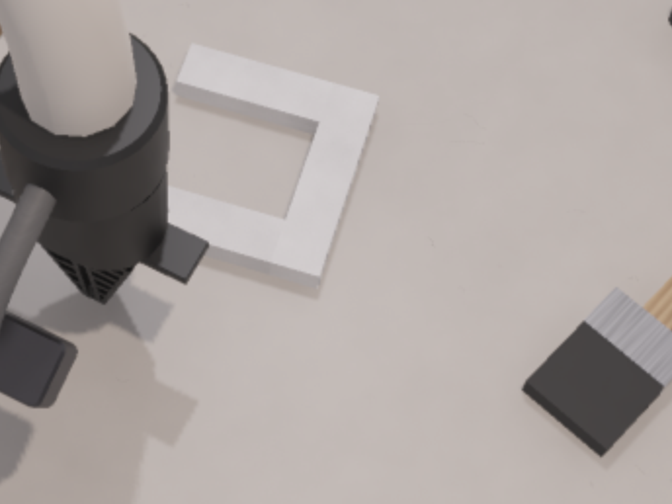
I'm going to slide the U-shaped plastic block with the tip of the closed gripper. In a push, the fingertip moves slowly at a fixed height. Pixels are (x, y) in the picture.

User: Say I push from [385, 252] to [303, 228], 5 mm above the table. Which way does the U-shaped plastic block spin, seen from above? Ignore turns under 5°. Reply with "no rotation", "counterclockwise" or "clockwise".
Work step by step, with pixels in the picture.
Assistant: In the picture, it goes mostly left.
The center of mass is at [269, 167].
The push's line passes below the center of mass.
Pushing left, below the center of mass, turns it clockwise.
Answer: clockwise
